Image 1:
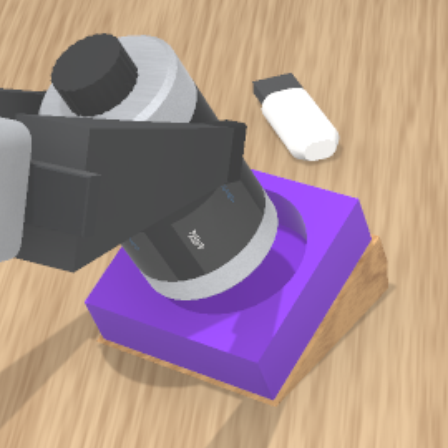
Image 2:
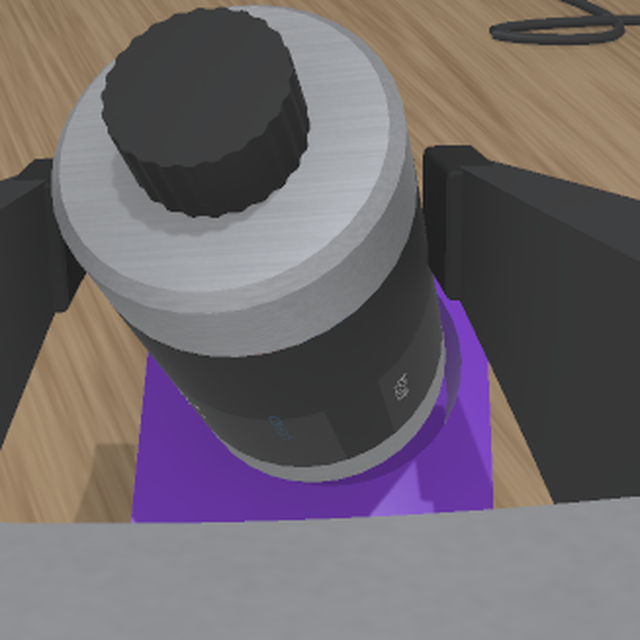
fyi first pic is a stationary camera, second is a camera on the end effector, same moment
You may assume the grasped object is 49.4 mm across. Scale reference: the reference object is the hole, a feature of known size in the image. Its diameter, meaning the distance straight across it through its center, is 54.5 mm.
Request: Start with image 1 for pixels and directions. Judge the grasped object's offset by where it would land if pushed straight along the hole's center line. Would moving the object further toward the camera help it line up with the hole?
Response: No

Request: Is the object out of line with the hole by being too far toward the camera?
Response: Yes

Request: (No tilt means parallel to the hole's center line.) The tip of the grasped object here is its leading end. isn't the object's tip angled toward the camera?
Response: yes

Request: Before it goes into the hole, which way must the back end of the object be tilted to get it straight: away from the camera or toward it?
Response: The back end must be tilted 8° toward the camera.

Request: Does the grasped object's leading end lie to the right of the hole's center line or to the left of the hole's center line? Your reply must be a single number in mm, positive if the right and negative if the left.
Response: -4

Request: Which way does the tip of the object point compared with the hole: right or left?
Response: Right
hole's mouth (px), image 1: (227, 248)
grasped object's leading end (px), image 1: (212, 245)
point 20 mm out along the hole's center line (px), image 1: (212, 213)
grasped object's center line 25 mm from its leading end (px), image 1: (179, 198)
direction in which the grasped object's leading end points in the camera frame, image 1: [0.52, 0.63, 0.57]
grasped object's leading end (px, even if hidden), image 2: (320, 363)
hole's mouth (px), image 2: (328, 356)
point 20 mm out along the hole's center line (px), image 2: (333, 314)
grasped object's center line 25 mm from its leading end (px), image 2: (296, 310)
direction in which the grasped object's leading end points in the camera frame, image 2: [0.24, 0.51, 0.83]
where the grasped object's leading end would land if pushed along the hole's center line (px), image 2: (319, 375)
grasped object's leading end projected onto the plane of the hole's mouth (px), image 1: (217, 256)

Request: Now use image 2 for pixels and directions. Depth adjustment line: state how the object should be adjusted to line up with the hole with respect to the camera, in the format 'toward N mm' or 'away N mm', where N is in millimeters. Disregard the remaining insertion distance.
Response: away 4 mm

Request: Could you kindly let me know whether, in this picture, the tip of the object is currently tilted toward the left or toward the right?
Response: The tip is tilted toward the right.

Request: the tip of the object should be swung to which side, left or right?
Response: left
